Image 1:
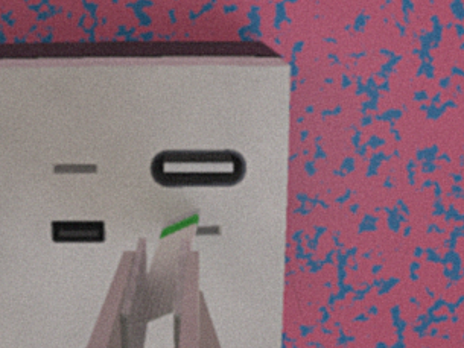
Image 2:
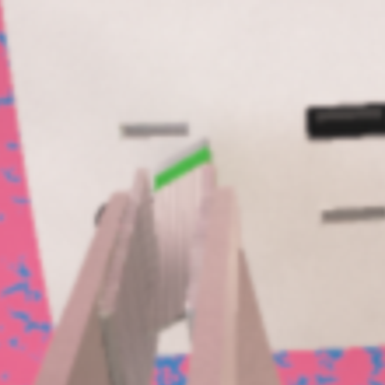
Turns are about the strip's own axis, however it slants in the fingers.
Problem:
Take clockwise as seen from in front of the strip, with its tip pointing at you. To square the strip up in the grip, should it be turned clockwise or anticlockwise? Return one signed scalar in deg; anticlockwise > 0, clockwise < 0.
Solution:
27

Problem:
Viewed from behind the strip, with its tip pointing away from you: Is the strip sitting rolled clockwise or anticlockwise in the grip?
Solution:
Anticlockwise
